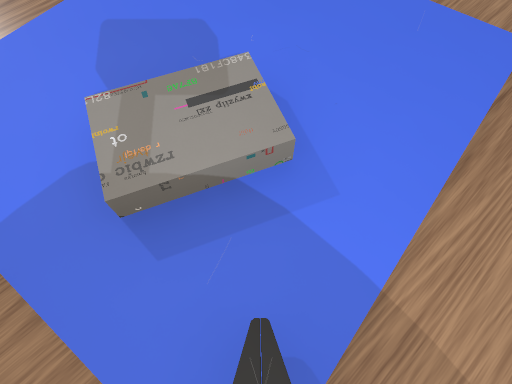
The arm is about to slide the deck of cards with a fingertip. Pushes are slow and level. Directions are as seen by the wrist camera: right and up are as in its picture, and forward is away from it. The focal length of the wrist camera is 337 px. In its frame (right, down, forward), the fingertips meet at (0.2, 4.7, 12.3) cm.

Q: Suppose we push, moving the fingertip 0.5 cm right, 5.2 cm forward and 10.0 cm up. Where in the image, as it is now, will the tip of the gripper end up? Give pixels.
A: (268, 90)

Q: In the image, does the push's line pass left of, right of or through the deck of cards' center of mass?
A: Right of it

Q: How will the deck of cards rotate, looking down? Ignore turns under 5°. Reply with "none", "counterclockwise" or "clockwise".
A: counterclockwise

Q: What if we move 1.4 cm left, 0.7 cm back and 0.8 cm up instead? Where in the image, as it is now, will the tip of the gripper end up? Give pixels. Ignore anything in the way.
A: (220, 306)

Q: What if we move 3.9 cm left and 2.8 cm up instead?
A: (153, 244)
